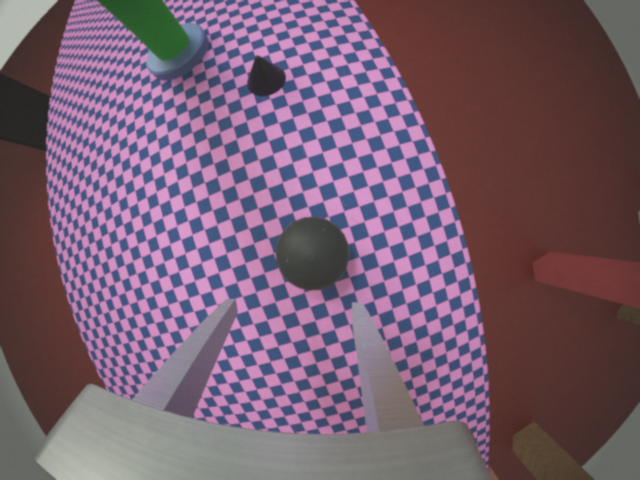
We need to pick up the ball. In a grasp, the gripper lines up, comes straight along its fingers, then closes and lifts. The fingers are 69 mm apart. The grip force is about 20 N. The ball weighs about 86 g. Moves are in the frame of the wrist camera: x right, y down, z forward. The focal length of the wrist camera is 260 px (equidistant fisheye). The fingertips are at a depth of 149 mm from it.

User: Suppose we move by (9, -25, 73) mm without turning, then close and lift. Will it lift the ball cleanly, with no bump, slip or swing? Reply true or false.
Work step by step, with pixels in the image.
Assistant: Open fingertips: (272, 256) and (352, 257)
Their height above the table: 39 mm
Way in: clear.
The fingers overlap it by 26 mm from their tips.
Width at the pads: 63 mm
Once gripped, the pads press on it about 10° from head-on.
Weight: about 86 g
Center of mass: (312, 253)
The pads can hold that.
Answer: true

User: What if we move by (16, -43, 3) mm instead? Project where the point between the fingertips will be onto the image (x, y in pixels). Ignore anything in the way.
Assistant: (320, 233)

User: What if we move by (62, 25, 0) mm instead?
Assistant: (393, 345)

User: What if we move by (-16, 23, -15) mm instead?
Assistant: (263, 352)

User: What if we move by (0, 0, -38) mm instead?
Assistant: (284, 329)

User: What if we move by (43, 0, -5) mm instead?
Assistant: (367, 309)

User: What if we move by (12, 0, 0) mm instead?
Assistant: (312, 308)

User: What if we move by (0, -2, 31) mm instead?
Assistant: (297, 293)
